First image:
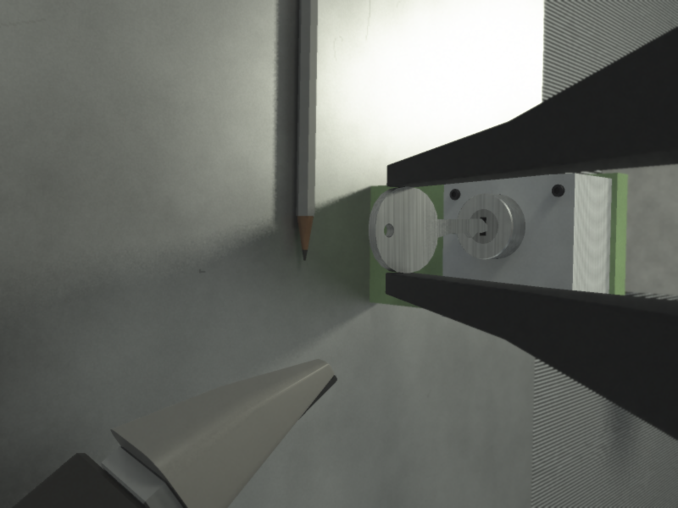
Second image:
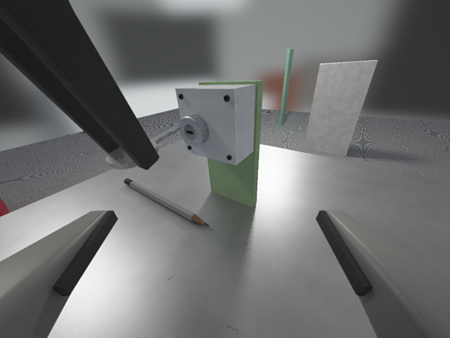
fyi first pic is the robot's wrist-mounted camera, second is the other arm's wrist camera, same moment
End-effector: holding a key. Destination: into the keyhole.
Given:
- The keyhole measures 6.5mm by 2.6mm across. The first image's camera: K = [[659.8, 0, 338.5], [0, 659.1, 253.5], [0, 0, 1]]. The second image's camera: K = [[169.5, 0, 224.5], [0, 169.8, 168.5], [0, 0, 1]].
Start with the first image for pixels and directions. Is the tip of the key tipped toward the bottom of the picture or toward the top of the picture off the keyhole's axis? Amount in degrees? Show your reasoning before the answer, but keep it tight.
Tip at [485, 228]
30 mm back along its center line: [420, 229]
If it were straight, that would be at [430, 227]
The difference has a component of 2.5 px toward the bottom of the picture
At about 3.31 px/mm, that's 2.5 / 3.31 = 0.8 mm
Its rear end leans asin(0.8 / 30) = 2° that way, so its tip points toward the top of the picture
So: 2 degrees up

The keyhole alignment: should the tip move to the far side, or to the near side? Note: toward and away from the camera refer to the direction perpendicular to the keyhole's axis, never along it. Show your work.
The first image: tip at [485, 228], keyhole at [483, 226]
The second image: tip at [180, 127], keyhole at [189, 132]
Let g be the gap along the axis, d the offset away from the first image's camera, and s the offset downward in the first image
s ≈ 0.5 mm
In the first image it looks -0.7 mm out along the axis: 0.54 g + 0.84 d = -0.7
In the second image it looks 4.7 mm out along the axis: 0.76 g + 0.25 d - 0.6 s = 4.7
Solving: g = 8.7 mm, d = -6.4 mm
So: far side

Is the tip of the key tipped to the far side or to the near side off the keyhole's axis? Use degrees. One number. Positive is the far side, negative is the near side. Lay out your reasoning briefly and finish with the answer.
If it were straight, the key would be seen about 33° from end-on
It's seen about 40° from end-on
Its rear end leans 40 - 33 = 7° to the far side, so its tip points to the near side
So: -7

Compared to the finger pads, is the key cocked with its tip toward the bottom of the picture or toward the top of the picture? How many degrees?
1 degree up
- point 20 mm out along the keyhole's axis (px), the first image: [449, 225]
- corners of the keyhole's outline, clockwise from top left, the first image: [480, 217], [486, 217], [486, 235], [479, 235]
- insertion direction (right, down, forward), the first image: [0.71, -0.02, 0.71]
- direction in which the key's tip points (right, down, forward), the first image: [0.79, -0.04, 0.61]
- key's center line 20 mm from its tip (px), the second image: [157, 139]
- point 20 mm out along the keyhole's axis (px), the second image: [168, 141]
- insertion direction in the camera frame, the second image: [0.56, -0.44, 0.70]
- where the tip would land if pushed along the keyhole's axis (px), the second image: [189, 124]
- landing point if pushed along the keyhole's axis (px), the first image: [499, 228]

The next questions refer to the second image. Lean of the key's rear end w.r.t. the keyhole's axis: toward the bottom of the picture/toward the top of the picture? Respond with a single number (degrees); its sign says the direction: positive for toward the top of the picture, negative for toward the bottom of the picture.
-7

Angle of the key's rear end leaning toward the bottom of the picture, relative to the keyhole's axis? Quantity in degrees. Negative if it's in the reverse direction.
7
